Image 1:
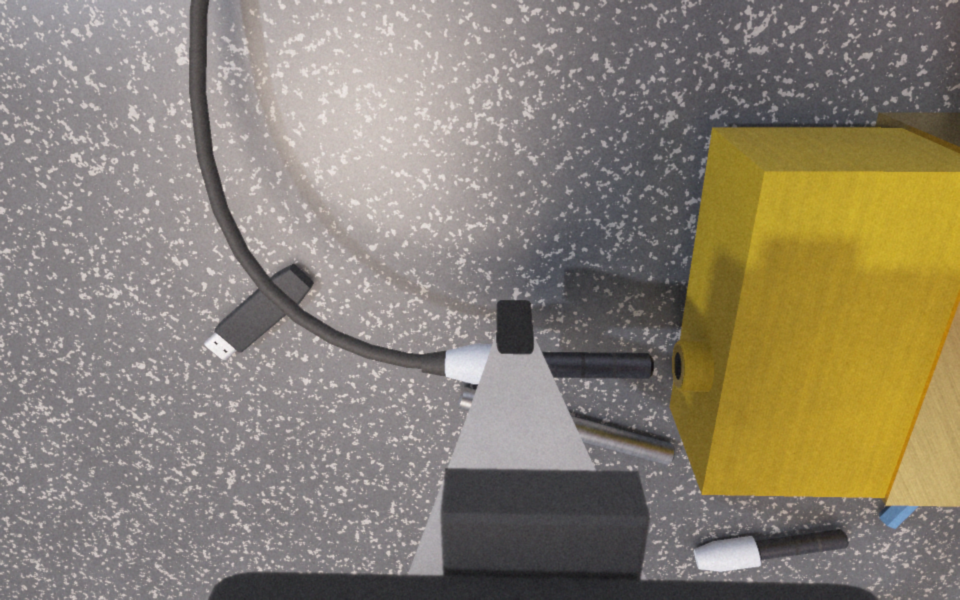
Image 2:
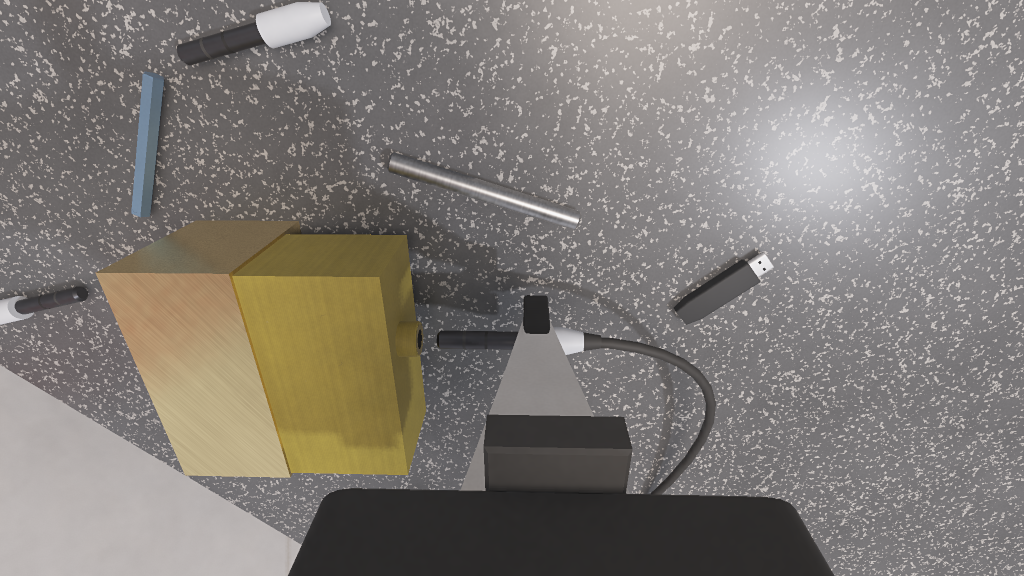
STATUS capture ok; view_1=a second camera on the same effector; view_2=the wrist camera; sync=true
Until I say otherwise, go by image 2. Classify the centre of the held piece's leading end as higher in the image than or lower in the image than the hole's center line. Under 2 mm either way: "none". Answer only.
none
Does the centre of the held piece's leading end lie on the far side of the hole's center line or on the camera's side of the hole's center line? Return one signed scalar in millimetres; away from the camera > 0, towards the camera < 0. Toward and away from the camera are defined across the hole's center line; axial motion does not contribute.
0
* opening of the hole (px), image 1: [677, 365]
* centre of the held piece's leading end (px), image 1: [651, 366]
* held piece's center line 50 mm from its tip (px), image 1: [447, 363]
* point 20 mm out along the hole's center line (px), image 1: [595, 364]
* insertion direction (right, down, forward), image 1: [1.00, 0.01, -0.03]
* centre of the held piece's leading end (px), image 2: [437, 339]
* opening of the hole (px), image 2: [419, 339]
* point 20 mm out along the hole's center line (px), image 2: [477, 339]
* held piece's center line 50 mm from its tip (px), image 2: [582, 341]
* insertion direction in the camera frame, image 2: [-1.00, -0.01, 0.03]
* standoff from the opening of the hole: 6 mm
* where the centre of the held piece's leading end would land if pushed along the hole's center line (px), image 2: [419, 339]
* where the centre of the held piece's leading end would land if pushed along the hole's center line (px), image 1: [678, 366]
